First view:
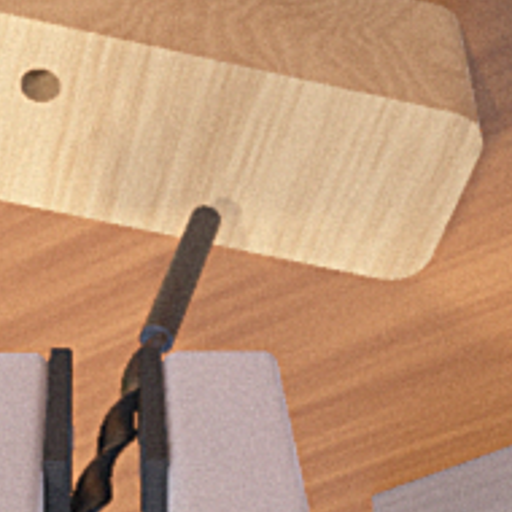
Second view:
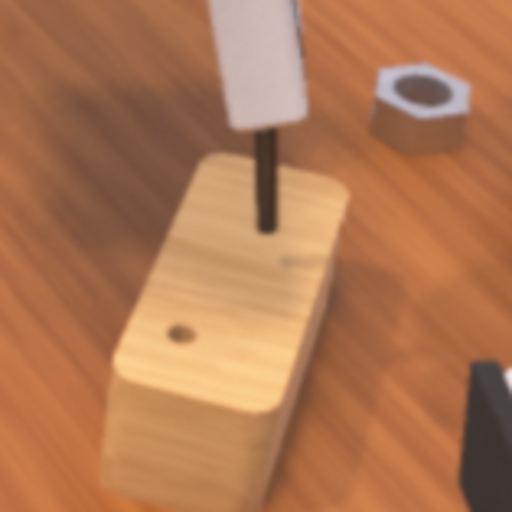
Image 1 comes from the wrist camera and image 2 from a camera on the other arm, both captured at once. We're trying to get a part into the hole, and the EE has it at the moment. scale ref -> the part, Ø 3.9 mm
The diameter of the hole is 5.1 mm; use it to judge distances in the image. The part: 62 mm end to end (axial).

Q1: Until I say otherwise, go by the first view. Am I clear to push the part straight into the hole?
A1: No. Swing the part's back end 11.6° right and 8.1° to the far side, pivoting on its leading end. Move the part 21.9 mm left and 11.7 mm to the near side. Then push it straight in.
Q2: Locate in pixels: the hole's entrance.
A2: (40, 85)
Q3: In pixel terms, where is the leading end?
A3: (206, 217)
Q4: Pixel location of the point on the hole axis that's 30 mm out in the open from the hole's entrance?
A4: (14, 242)
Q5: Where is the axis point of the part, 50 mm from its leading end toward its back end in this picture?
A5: (105, 465)
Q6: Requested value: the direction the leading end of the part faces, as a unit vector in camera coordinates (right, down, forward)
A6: [0.24, -0.53, 0.81]
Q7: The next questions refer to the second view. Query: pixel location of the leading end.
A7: (267, 228)
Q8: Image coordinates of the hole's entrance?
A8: (181, 334)
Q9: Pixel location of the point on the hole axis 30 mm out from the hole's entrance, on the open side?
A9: (204, 187)
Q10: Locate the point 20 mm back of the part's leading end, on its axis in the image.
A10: (266, 145)
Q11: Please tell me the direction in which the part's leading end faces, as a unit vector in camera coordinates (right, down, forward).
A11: [0.10, 0.66, 0.75]
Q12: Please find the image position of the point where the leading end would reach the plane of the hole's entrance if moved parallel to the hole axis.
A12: (260, 267)
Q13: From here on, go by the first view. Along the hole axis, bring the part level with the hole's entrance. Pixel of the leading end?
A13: (207, 176)
